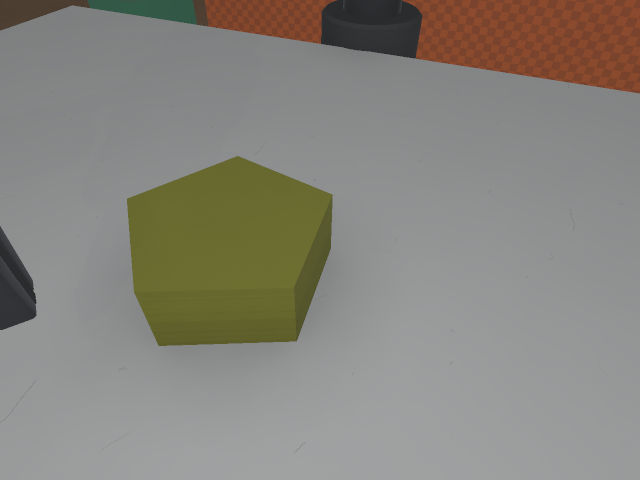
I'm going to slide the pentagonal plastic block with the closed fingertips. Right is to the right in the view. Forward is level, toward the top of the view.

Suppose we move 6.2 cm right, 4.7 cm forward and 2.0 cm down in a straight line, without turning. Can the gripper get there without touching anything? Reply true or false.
false
